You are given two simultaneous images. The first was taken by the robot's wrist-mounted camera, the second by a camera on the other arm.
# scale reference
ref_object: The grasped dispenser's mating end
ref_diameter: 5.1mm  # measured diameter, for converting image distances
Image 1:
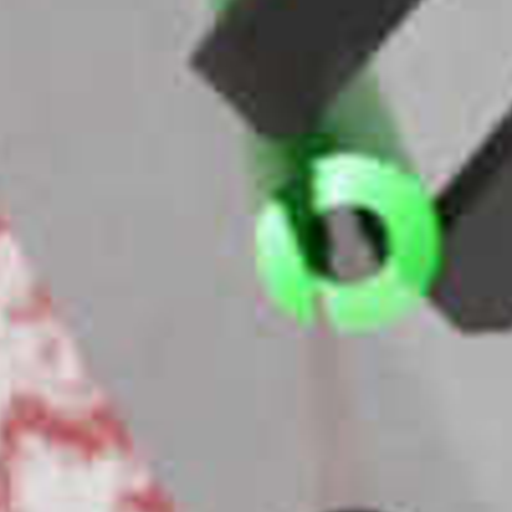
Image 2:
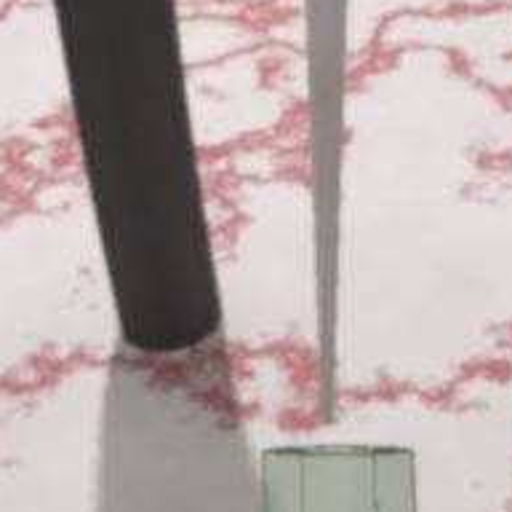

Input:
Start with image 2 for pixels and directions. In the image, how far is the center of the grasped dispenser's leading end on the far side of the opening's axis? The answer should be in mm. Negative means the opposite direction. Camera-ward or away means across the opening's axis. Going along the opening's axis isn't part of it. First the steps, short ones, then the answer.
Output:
Image 2: tip at [327, 424], opening at [337, 450]
Image 1: tip at [317, 294], opening at [347, 244]
Let g be the gap along the axis, d the offset away from image 2's camera, and s the offset to the right in image 2
s ≈ -0.8 mm
In image 2 it looks 2.2 mm out along the axis: 1.0 g - 0.07 d = 2.2
In image 1 it looks -2.9 mm across the axis (right is positive): -0.91 d - 0.41 s = -2.9
Solving: g = 2.4 mm, d = 3.5 mm
So: 3.5
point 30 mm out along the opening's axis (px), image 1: [383, 377]
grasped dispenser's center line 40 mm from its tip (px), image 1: [344, 497]
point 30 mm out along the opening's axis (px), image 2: [330, 106]
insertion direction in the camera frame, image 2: [0.00, 0.96, -0.27]
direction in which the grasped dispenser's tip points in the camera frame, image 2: [-0.02, 0.96, -0.28]
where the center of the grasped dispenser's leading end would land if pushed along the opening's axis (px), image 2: [327, 453]
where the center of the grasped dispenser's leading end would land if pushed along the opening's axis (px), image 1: [315, 284]
